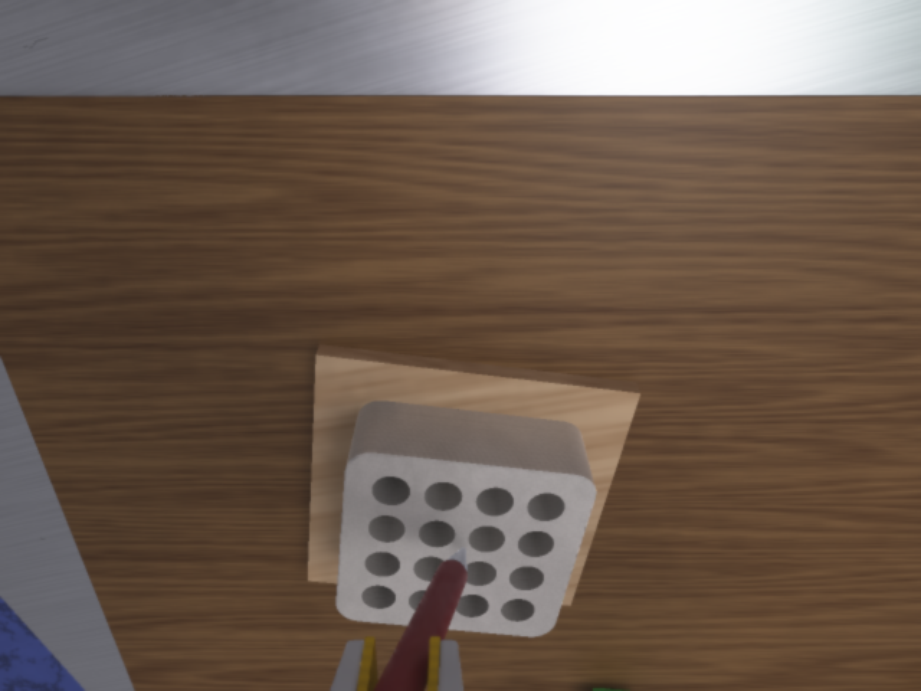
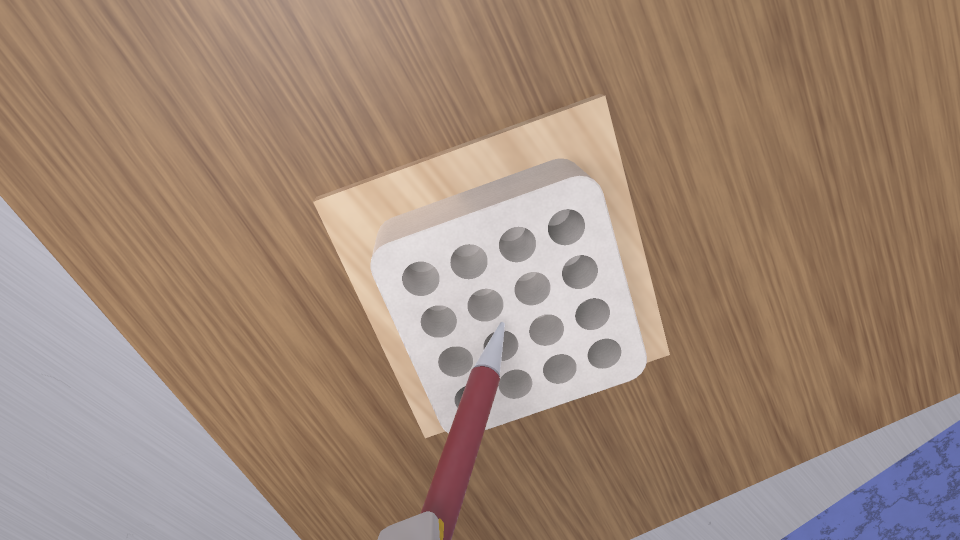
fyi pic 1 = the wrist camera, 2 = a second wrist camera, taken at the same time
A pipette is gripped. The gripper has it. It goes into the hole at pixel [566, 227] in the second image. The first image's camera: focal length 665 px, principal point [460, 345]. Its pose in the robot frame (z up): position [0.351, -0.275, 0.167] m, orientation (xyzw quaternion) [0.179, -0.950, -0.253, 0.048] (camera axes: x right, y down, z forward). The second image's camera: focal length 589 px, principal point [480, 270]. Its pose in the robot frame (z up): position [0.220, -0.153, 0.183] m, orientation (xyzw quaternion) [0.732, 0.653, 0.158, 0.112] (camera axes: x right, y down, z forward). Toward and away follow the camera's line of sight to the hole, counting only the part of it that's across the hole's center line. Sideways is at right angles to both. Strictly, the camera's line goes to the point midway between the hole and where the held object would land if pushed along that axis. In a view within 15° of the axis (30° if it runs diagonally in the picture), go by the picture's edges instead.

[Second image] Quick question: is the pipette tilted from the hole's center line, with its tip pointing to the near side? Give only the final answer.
yes

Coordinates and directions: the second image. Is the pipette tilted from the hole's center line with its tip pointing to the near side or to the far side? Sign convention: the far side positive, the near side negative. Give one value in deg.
-12

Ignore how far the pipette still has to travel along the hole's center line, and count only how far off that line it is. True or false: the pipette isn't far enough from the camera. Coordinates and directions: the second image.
False

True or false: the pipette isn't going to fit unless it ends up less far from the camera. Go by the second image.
True

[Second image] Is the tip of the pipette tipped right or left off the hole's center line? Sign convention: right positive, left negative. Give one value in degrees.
27

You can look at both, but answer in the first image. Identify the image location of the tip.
[463, 549]

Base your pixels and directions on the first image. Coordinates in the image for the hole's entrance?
[517, 610]

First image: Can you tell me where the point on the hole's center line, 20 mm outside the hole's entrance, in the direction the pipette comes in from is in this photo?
[523, 670]

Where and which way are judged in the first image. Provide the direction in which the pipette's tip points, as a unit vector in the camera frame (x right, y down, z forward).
[0.16, -0.03, 0.99]

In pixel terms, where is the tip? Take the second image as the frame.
[502, 323]

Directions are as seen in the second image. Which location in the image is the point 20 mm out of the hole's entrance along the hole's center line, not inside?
[584, 252]

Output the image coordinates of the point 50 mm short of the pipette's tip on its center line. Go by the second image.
[449, 483]

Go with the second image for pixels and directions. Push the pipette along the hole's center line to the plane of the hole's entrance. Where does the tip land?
[501, 320]

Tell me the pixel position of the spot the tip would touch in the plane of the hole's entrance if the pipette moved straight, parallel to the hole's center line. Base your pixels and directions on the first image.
[463, 544]

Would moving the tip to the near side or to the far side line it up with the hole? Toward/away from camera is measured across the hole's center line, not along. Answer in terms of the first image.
far side

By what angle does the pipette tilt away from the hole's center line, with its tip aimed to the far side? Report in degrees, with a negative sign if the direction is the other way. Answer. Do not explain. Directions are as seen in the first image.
28

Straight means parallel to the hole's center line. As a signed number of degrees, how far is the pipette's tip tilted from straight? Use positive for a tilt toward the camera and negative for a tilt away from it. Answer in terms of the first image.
-28°
